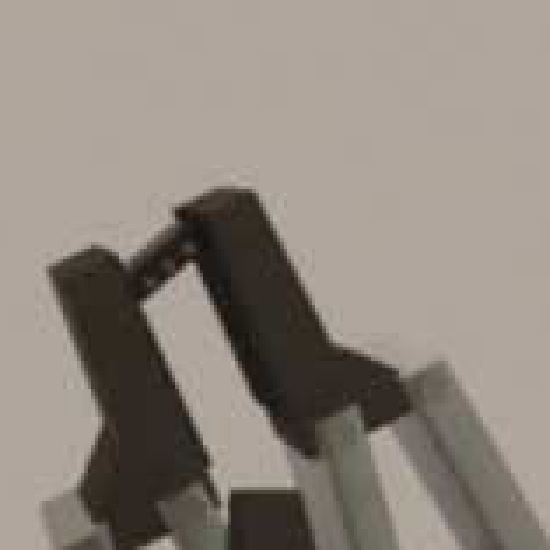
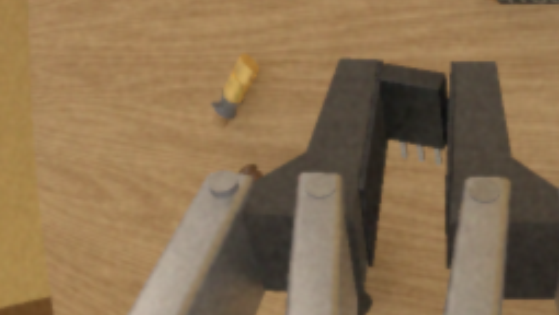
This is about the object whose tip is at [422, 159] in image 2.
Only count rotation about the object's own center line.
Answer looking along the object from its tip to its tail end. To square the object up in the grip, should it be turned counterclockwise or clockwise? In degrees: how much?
clockwise, 16°
